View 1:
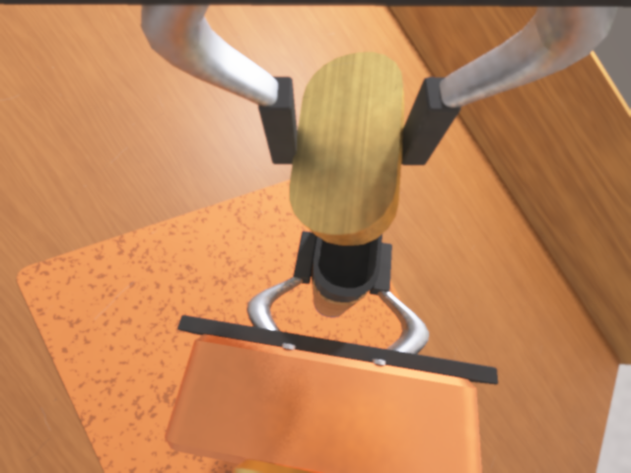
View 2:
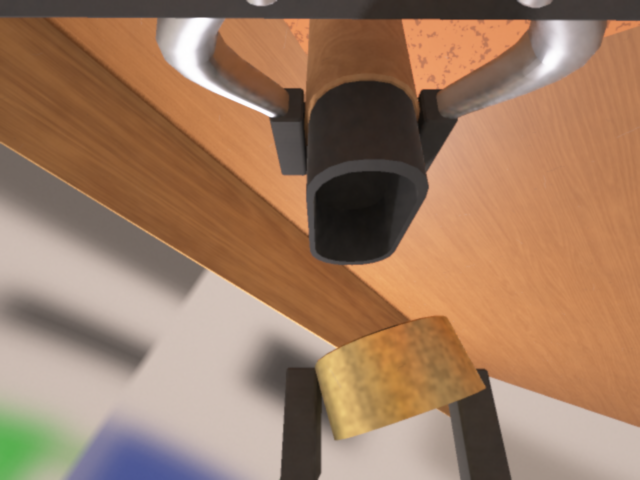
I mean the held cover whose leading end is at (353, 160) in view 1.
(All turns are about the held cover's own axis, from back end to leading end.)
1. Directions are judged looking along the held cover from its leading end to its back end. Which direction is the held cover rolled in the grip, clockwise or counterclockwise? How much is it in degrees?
Counterclockwise, 6.8°

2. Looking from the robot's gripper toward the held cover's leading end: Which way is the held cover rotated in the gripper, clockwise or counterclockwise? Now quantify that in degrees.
Clockwise, 6.8°

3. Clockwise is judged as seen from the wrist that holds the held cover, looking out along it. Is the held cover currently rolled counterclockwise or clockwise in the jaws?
Clockwise

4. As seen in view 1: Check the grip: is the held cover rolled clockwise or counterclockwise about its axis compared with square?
Clockwise
